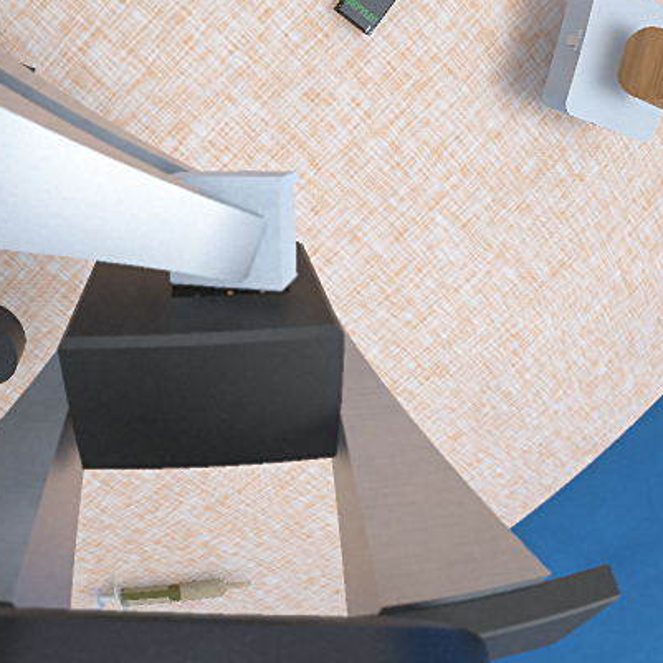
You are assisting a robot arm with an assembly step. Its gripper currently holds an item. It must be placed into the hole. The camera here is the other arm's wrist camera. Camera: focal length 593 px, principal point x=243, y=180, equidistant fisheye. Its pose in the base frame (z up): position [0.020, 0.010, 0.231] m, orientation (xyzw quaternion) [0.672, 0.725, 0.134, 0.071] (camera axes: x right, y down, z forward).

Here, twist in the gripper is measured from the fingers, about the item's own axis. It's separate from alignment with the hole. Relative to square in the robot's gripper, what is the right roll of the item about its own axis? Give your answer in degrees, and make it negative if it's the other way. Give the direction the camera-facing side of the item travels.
-24
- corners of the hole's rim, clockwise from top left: x=173, y=278, x=284, y=272, x=290, y=291, x=170, y=298
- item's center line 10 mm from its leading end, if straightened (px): x=231, y=228
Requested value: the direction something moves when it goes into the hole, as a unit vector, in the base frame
[0.99, 0.12, 0.05]
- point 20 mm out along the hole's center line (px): x=225, y=179
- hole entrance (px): x=229, y=285
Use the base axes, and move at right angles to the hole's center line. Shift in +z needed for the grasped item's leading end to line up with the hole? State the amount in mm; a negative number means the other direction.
-1.9
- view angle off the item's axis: 74°
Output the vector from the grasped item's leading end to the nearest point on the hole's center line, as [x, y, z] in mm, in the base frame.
[0.2, -0.7, -1.9]
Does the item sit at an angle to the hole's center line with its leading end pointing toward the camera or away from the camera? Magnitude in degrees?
7° toward
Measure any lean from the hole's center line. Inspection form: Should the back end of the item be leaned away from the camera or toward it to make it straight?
The back end should be leaned 7° toward the camera.
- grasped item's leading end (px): x=233, y=280
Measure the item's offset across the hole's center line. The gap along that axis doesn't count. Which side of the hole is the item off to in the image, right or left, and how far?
Right, 0.8 mm
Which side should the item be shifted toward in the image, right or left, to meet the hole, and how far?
Left, 0.8 mm
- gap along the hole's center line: 1.6 mm
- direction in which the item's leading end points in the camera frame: [0.04, 0.99, 0.12]
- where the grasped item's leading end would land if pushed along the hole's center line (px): x=234, y=289
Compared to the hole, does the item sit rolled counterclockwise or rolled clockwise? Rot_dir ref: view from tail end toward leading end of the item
clockwise
